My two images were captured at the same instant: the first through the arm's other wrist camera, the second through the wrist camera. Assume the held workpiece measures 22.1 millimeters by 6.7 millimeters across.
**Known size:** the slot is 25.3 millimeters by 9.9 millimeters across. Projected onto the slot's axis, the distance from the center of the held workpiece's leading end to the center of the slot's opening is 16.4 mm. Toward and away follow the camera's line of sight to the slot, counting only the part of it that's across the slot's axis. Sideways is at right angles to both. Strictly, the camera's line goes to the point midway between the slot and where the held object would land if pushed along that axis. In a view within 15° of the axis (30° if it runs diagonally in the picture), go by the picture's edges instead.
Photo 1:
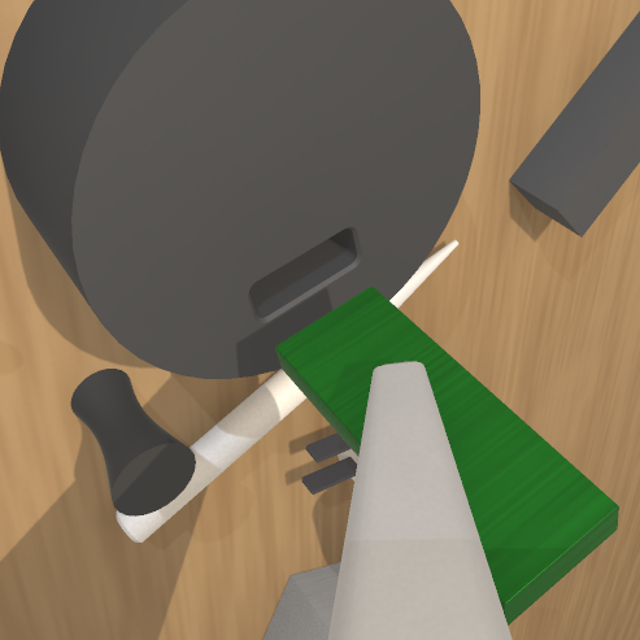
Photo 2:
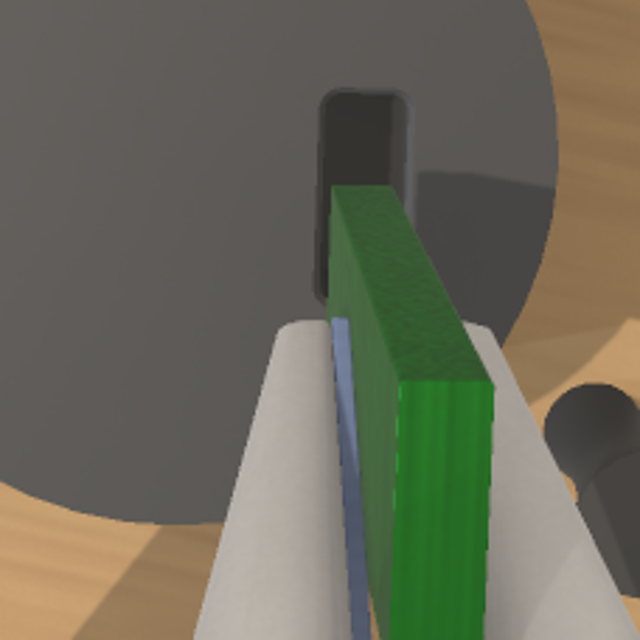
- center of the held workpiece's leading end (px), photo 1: (328, 327)
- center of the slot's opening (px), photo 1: (307, 274)
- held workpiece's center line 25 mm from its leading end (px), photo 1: (410, 410)
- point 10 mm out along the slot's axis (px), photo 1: (334, 300)
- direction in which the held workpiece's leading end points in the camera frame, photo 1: [-0.57, -0.45, 0.68]
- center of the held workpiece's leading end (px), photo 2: (359, 285)
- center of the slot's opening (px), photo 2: (364, 199)
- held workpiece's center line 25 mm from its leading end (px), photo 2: (385, 364)
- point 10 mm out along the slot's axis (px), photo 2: (372, 220)
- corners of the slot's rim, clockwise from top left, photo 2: (326, 93), (409, 95), (401, 304), (319, 303)
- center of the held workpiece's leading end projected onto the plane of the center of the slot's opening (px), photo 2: (347, 245)
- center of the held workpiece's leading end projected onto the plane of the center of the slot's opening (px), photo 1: (282, 282)
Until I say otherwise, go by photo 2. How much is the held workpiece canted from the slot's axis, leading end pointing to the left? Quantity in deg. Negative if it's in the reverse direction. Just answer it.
1
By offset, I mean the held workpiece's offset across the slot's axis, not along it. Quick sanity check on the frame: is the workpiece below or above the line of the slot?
Below
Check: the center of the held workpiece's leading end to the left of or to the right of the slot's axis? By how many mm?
2.0 mm left
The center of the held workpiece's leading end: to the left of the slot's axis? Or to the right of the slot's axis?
left
